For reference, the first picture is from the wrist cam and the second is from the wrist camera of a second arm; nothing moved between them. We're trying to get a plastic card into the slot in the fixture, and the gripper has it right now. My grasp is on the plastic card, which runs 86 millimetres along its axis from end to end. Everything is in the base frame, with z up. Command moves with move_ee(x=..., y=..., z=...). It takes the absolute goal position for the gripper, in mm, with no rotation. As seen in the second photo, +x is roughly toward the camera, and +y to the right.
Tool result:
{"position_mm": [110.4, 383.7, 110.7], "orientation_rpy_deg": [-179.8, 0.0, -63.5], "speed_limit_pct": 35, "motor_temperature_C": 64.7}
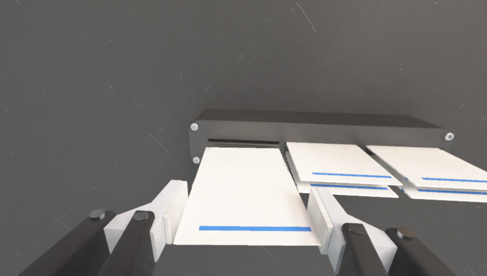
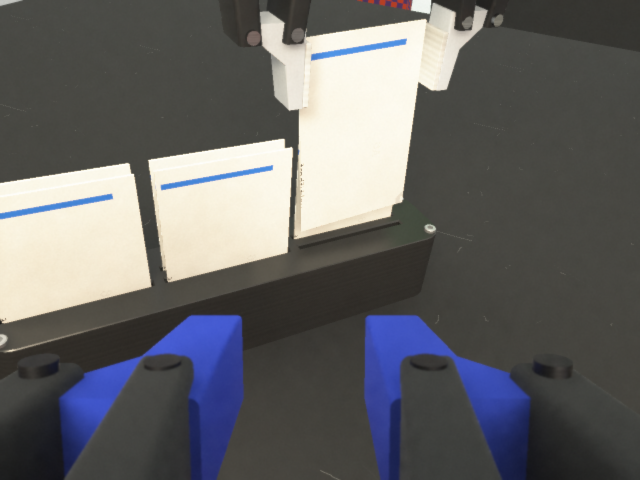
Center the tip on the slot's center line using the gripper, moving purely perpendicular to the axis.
move_ee(x=111.5, y=384.3, z=110.7)
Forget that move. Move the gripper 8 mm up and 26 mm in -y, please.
move_ee(x=110.4, y=357.7, z=118.7)
